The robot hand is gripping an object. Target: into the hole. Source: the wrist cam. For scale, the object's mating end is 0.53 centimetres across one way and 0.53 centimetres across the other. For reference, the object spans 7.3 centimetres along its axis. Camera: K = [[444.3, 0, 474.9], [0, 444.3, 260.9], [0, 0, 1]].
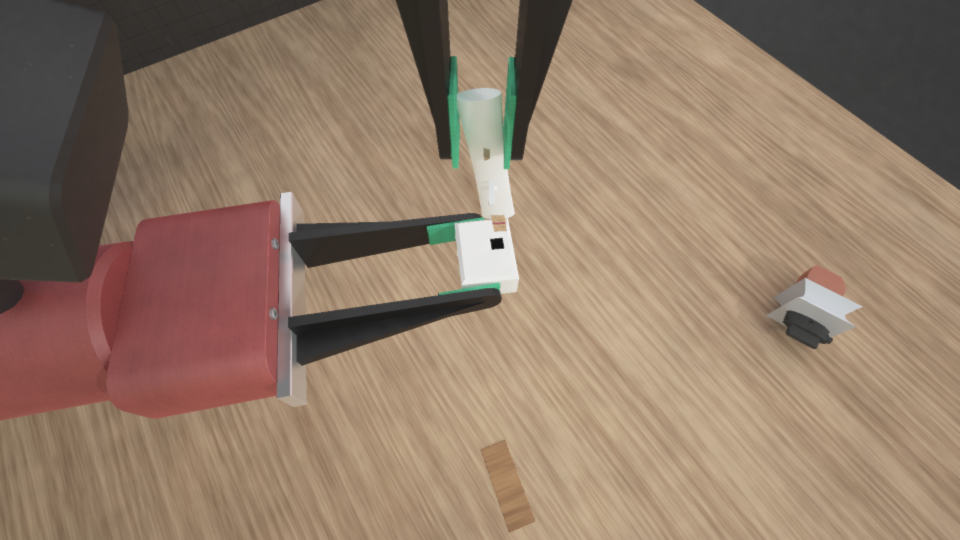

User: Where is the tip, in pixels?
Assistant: (500, 226)
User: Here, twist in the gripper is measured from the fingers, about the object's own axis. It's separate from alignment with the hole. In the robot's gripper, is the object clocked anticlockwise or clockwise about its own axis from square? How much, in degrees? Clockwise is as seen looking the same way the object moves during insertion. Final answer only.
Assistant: 0°
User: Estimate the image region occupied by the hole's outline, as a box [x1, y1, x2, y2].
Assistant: [489, 237, 504, 249]
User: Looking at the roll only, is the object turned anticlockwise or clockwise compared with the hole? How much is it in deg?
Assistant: Clockwise, 8°
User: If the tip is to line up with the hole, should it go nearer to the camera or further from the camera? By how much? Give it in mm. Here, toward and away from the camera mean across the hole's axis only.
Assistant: Further, 4 mm
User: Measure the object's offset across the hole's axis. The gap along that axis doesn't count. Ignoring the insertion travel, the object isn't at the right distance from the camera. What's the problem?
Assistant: It's too close to the camera.
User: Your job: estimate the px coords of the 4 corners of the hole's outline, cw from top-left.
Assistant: (489, 238), (502, 237), (504, 248), (491, 249)
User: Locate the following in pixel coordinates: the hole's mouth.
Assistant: (497, 243)
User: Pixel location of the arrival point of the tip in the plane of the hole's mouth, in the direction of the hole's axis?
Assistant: (498, 250)
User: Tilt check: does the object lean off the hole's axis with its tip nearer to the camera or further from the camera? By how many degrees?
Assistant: Further, 4°
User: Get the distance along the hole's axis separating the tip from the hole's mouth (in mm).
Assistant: 20 mm
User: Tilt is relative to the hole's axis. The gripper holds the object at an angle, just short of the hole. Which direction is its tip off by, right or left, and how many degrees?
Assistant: Right, 7 degrees
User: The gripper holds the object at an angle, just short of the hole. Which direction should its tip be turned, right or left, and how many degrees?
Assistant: Left, 7 degrees
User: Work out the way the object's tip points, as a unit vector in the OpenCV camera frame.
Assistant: [0.14, 0.42, 0.90]
